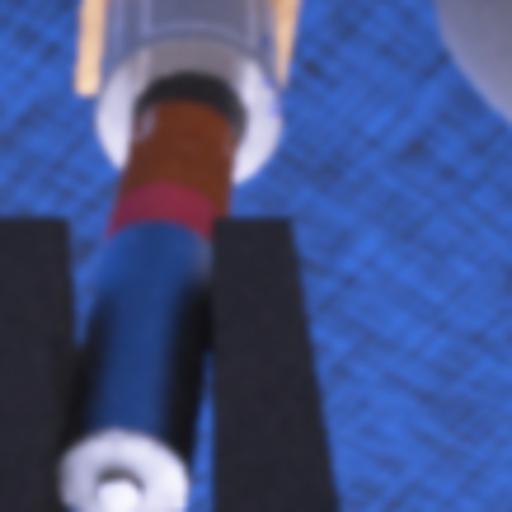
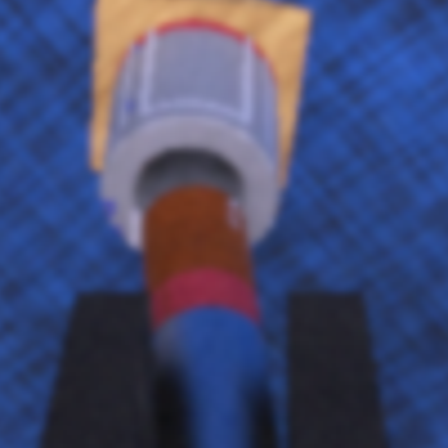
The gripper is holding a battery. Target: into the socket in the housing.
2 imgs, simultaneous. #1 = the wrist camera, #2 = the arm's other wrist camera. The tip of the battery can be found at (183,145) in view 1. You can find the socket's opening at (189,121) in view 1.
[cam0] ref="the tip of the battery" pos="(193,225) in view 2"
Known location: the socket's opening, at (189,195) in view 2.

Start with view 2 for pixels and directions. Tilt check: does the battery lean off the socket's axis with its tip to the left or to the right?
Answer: Left
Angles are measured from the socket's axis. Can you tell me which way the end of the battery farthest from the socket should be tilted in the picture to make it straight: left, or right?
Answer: Left
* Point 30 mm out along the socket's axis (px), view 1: (188,332)
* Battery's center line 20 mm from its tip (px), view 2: (208,361)
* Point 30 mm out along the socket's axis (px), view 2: (177,395)
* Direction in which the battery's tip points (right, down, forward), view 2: [-0.10, -0.72, 0.69]
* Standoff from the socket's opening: 4.4 mm
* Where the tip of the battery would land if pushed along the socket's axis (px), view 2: (194,199)
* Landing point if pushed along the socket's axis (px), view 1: (184,117)
